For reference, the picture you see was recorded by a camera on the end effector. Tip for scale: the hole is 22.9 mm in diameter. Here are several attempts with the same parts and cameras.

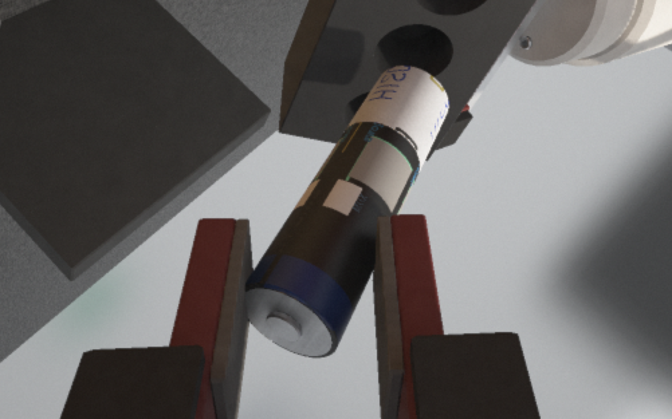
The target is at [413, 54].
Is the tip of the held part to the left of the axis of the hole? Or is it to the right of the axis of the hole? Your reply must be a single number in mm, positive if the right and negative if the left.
-2
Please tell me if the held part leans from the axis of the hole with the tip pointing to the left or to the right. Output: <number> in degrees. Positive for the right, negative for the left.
24.7
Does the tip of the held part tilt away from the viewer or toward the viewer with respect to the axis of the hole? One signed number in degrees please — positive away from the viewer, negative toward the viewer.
10.3
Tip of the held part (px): [412, 96]

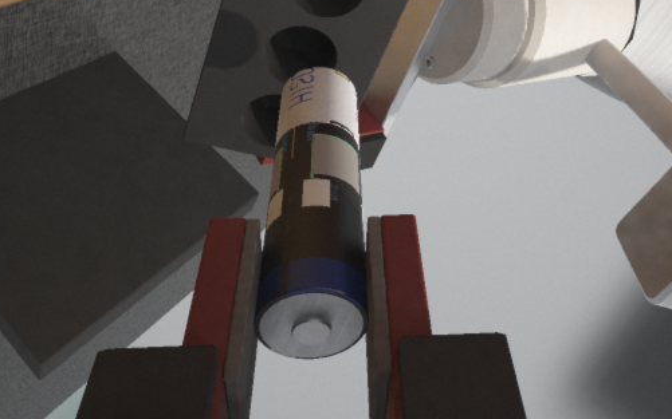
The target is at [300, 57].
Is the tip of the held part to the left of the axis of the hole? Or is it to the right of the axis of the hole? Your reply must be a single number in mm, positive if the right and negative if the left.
6
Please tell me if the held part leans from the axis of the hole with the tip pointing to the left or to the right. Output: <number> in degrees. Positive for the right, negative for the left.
0.0
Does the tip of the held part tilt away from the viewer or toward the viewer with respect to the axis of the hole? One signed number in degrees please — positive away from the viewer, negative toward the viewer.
1.6
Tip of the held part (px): [319, 97]

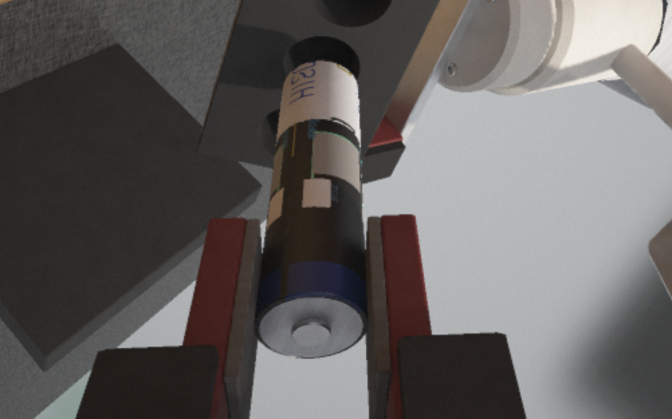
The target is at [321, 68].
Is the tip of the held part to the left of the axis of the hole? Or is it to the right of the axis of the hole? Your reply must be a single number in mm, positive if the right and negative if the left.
0
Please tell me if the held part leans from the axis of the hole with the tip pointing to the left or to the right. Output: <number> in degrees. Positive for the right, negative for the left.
0.2
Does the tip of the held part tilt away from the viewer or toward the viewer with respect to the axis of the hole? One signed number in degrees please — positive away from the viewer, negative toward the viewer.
0.0
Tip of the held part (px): [320, 90]

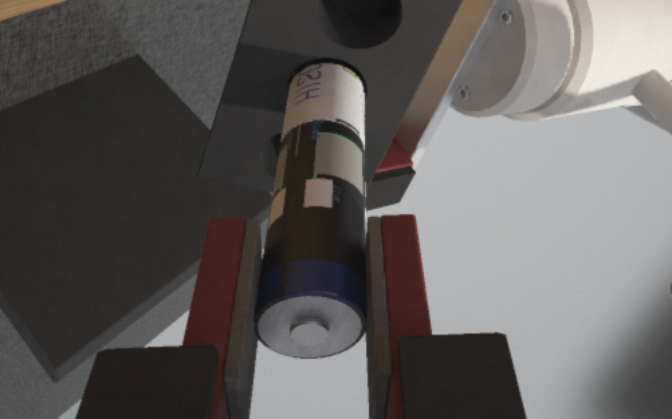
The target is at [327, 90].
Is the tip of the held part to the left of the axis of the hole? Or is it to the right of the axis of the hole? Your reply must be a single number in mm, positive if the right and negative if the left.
0
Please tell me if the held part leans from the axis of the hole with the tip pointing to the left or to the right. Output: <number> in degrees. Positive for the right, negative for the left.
-0.4
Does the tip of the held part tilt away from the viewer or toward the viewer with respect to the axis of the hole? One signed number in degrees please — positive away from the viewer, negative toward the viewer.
-0.4
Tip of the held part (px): [326, 92]

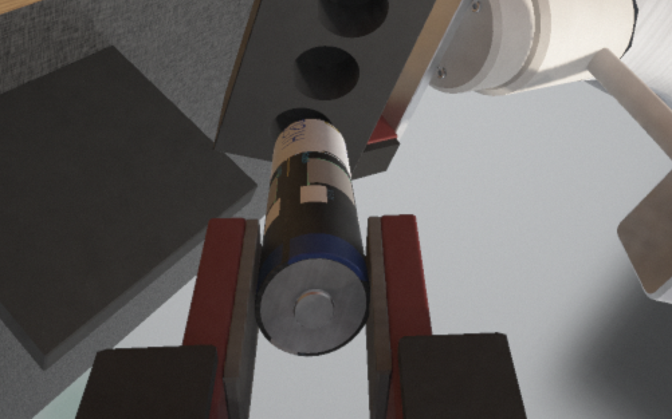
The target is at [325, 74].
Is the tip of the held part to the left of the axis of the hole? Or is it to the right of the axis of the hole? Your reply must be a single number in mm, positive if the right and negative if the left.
-4
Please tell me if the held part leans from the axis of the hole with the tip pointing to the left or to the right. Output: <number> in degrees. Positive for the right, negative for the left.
-1.6
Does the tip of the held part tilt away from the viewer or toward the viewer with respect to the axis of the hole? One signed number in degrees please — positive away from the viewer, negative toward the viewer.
21.6
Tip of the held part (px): [310, 152]

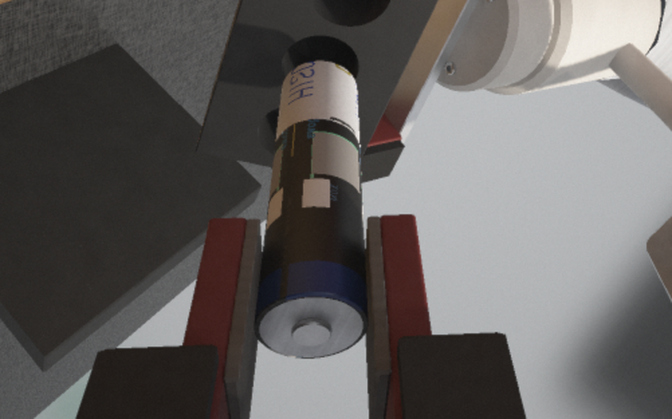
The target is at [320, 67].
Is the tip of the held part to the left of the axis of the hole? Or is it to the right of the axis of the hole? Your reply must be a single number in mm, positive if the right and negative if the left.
0
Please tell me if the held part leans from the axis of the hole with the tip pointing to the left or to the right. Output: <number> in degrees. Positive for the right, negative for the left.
0.0
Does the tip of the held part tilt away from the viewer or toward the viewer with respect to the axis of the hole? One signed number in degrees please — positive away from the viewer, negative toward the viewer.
0.0
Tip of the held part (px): [319, 90]

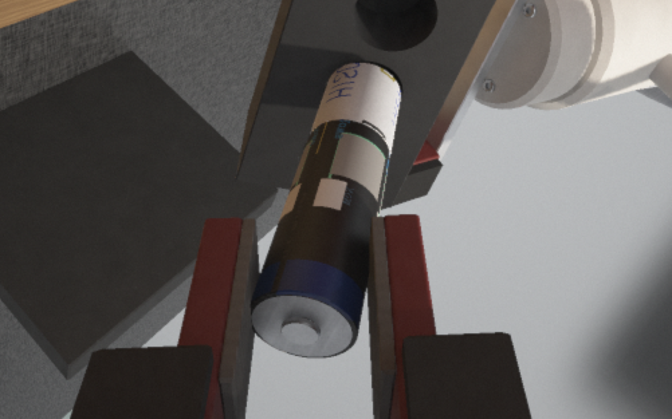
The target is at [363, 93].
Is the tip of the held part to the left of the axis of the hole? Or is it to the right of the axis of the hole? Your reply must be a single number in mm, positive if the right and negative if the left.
0
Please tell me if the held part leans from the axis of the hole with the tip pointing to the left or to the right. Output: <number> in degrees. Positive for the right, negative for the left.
11.8
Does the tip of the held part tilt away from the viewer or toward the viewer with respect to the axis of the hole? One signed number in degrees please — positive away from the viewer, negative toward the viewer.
0.8
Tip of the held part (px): [364, 92]

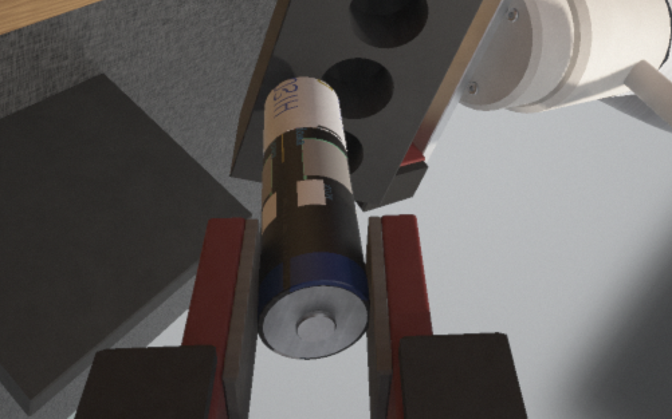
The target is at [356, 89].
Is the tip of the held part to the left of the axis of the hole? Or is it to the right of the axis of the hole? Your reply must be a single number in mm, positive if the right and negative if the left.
-16
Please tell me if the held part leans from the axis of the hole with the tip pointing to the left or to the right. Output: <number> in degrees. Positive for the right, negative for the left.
-3.1
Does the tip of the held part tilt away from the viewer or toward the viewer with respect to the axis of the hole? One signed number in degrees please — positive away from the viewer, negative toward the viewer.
3.7
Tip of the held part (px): [302, 107]
